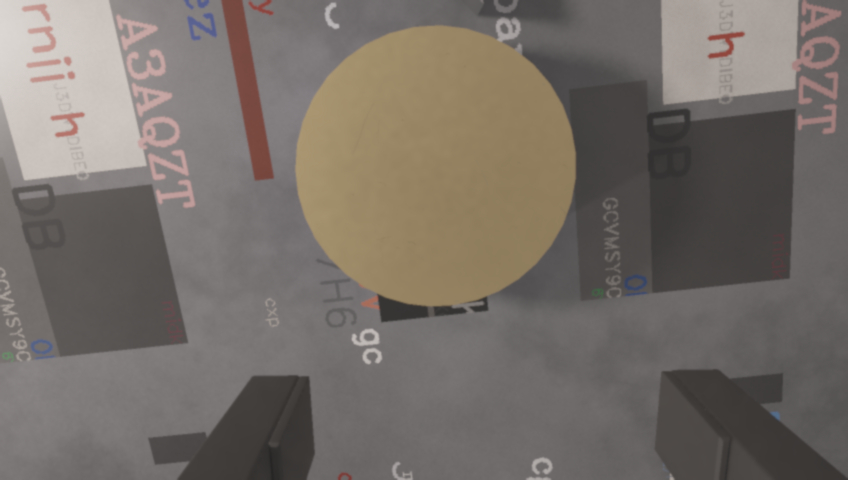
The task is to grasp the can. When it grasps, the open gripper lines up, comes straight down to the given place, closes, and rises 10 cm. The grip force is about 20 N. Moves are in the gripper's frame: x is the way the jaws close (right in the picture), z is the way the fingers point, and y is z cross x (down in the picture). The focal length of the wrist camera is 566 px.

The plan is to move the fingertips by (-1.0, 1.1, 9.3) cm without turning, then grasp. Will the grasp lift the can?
No
